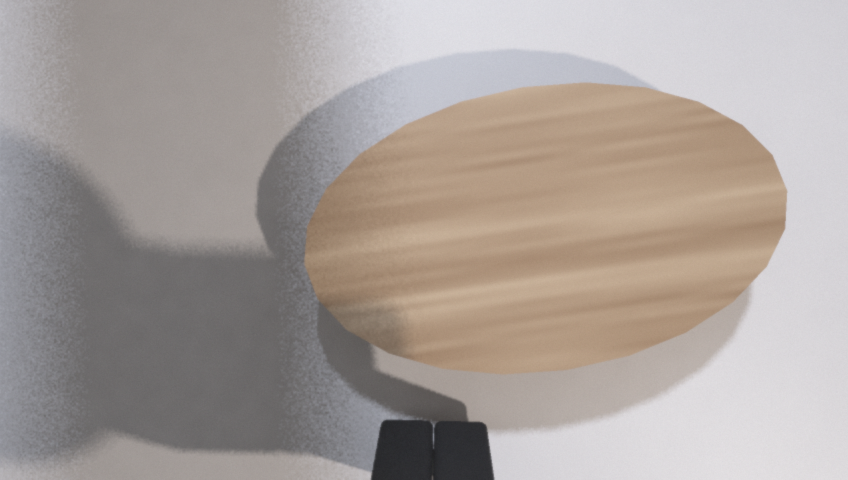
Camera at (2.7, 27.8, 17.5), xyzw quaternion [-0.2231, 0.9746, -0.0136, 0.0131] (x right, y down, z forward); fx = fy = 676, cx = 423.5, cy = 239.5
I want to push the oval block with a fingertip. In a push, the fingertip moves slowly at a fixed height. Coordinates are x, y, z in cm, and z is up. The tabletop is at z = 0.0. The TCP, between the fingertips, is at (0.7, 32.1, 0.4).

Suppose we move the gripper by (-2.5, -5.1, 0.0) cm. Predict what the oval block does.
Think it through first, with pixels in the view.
The push goes from (433, 451) to (610, 311).
In the view, it goes mostly right.
The center of mass is at (537, 229). Projected to the push's height, it's at (533, 231).
The push's line passes below the center of mass.
Pushing right, below the center of mass, turns it counterclockwise.
Answer: It slides, and turns counterclockwise by about 15° (seen from above).

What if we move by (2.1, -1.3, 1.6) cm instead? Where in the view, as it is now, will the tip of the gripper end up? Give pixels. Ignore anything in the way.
(374, 380)
